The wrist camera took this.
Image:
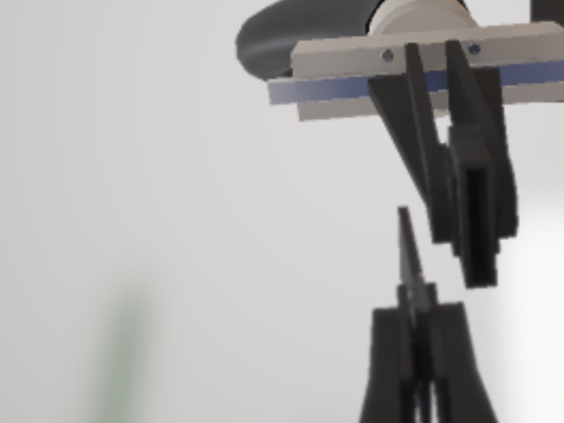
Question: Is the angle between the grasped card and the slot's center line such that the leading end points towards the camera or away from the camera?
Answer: towards

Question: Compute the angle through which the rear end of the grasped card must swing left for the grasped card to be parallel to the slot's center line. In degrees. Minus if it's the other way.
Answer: 4

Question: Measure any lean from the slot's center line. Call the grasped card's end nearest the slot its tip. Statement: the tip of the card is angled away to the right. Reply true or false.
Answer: false

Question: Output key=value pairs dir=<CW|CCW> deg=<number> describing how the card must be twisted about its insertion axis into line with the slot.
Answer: dir=CCW deg=2

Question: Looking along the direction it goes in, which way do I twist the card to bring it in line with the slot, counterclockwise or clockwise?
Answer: Twist it 2° counterclockwise.

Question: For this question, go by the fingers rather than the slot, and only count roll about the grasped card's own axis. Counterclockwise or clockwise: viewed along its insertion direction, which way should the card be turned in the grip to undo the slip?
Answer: It should be turned counterclockwise in the grip.

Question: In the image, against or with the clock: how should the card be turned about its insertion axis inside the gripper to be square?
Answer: against the clock

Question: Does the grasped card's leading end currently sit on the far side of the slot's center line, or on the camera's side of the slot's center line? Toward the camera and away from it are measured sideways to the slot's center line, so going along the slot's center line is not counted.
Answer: far side

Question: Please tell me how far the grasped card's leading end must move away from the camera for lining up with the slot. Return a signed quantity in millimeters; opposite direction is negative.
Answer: -3.2
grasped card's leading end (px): (404, 256)
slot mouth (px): (478, 226)
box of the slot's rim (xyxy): [465, 167, 490, 283]
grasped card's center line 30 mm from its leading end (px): (424, 362)
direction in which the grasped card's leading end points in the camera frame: [-0.11, -0.34, 0.93]
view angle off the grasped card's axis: 35 deg
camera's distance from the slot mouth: 13.6 cm
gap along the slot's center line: 1.0 mm
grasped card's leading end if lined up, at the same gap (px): (479, 229)
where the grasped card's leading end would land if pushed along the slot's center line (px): (404, 254)
